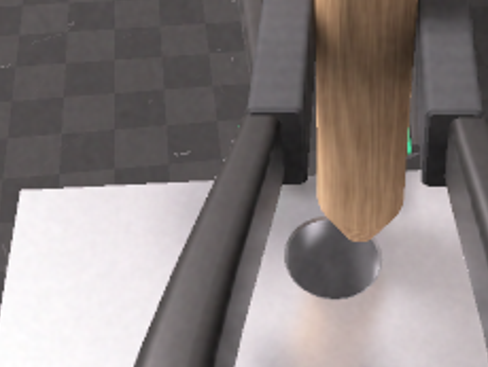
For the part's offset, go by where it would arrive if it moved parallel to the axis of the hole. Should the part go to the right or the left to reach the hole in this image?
The left
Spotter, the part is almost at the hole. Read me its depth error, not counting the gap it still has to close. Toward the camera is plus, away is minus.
-3.5 mm
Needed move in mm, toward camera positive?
3.5 mm
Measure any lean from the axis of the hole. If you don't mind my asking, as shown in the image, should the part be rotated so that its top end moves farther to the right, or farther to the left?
Its top end should move 4° farther to the right.
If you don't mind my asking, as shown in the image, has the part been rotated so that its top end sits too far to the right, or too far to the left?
Its top end sits 4° too far to the left.
